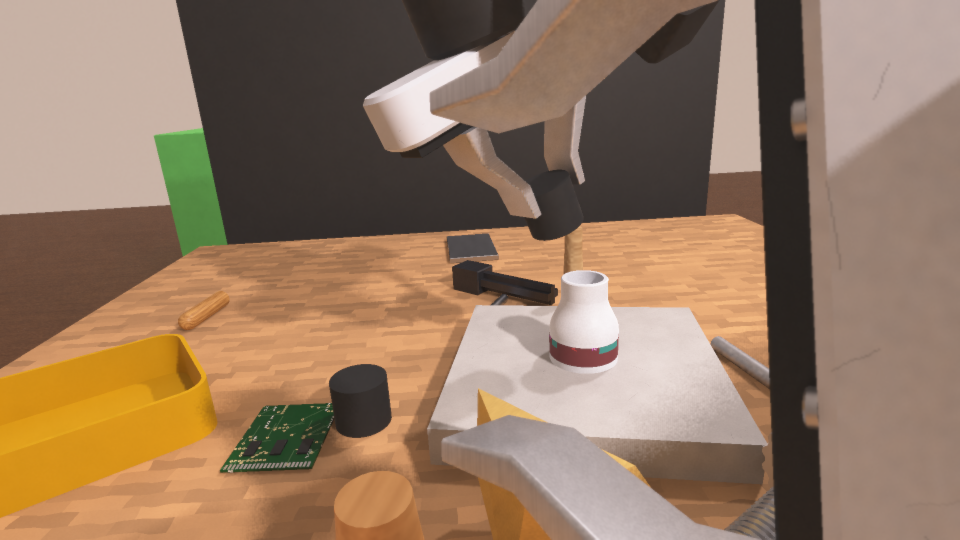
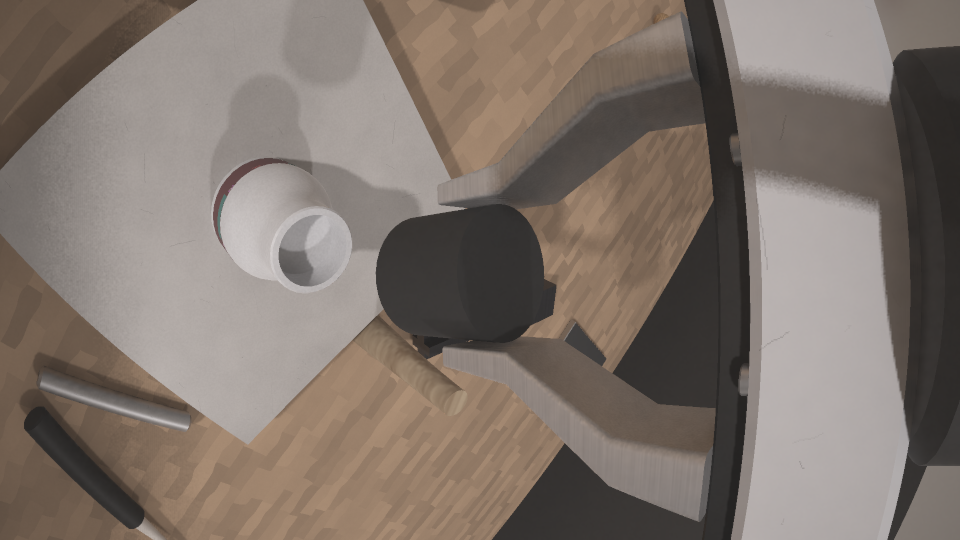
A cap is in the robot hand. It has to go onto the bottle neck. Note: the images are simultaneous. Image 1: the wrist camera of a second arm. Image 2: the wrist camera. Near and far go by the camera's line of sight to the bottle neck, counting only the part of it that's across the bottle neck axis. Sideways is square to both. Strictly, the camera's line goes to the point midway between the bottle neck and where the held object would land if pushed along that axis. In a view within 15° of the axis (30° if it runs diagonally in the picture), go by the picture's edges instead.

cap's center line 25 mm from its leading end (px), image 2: [495, 273]

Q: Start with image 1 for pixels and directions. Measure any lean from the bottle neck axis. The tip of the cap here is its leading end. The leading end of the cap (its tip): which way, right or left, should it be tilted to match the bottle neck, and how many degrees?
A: Left, 17.6°

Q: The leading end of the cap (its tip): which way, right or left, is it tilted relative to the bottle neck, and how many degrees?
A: Right, 17.6°
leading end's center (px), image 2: [422, 276]
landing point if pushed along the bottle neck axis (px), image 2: [371, 245]
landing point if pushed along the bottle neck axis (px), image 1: [557, 270]
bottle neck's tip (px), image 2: [313, 251]
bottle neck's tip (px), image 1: [584, 277]
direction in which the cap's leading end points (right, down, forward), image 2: [-0.75, 0.03, 0.66]
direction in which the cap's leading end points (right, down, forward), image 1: [0.38, 0.81, 0.45]
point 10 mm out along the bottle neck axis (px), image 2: [327, 262]

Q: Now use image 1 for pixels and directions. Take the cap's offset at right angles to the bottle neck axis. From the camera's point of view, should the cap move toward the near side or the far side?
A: Toward the near side.
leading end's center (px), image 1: [557, 225]
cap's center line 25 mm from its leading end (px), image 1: [543, 188]

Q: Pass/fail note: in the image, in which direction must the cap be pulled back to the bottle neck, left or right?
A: Right

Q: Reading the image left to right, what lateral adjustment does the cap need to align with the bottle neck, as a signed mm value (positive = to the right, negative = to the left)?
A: +15.6 mm
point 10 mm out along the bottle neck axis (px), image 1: [584, 260]
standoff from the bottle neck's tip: 27.3 mm
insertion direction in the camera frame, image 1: [0.05, 0.95, 0.32]

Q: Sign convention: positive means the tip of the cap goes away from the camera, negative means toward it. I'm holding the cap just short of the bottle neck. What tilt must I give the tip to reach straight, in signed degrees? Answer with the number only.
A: -13.3

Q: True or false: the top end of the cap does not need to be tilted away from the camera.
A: False

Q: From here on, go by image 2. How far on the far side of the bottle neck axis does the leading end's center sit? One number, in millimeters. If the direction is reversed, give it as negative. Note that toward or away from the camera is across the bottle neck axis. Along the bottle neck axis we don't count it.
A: 16.1

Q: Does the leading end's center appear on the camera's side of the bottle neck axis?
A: no

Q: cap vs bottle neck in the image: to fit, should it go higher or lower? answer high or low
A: low

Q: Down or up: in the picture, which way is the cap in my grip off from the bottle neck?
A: up
